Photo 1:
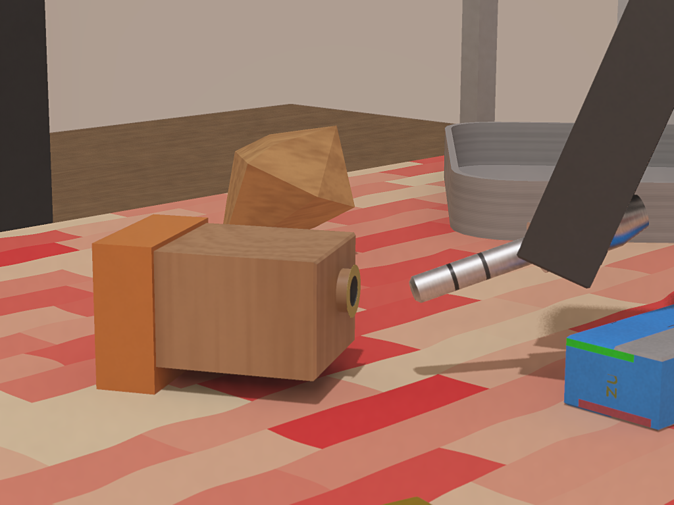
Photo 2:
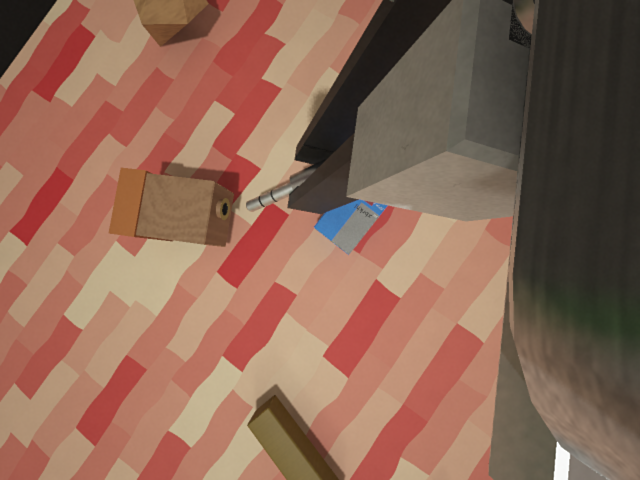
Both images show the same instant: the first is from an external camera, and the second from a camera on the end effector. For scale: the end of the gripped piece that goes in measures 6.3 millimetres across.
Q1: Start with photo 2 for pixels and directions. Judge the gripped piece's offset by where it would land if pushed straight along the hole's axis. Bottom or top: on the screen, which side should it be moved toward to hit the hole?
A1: bottom
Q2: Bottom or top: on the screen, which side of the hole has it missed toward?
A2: top
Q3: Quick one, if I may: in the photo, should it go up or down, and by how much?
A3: Down, 2.7 mm
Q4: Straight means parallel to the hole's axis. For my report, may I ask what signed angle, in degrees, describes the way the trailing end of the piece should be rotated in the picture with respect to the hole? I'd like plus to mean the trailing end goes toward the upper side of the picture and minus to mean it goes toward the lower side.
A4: -26°
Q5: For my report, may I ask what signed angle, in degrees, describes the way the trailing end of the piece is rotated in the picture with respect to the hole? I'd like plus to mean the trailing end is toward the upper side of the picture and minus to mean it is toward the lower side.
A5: +26°
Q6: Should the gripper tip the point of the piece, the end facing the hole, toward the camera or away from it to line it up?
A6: Toward the camera
